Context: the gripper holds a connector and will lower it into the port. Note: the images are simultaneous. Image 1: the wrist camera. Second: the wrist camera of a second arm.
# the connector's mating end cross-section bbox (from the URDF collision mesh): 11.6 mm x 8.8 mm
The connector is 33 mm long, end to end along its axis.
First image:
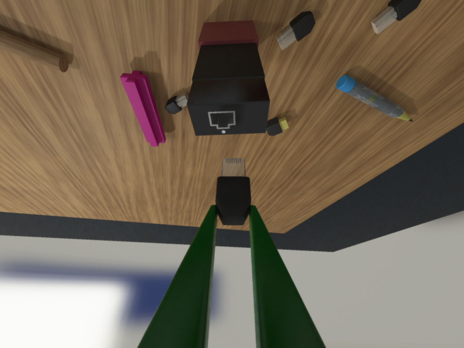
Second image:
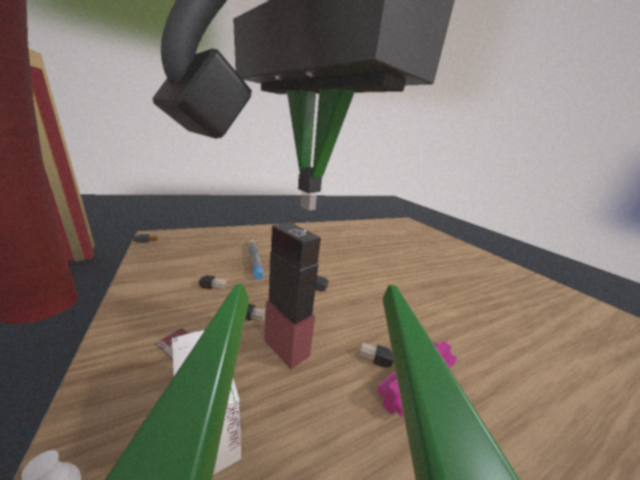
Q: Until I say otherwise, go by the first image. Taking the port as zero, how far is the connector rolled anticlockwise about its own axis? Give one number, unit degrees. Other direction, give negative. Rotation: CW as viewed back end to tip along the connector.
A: -3
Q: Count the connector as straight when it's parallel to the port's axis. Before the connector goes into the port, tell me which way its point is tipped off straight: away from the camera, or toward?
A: Away
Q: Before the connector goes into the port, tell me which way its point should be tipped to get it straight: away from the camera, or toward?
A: Toward
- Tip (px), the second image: [307, 208]
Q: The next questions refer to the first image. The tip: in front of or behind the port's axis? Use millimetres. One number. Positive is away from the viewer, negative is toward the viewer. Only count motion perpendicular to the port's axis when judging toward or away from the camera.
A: 14
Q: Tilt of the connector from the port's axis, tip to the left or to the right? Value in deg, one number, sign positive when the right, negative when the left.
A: 1
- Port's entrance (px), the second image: [297, 232]
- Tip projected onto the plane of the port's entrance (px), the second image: [306, 227]
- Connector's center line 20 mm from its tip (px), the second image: [309, 184]
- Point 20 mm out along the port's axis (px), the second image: [299, 209]
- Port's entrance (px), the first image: [222, 118]
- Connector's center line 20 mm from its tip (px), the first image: [233, 193]
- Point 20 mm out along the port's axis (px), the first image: [221, 145]
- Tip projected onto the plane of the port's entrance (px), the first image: [233, 138]
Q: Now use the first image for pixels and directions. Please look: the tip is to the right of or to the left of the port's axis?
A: Right
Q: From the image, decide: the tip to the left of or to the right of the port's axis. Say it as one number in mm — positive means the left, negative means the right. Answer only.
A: -6
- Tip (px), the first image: [233, 161]
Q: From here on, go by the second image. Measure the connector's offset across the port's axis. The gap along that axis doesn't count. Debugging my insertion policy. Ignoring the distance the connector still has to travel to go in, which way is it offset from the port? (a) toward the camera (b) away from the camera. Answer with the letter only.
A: b
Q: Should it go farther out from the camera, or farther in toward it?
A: Farther in toward the camera, 13 mm.
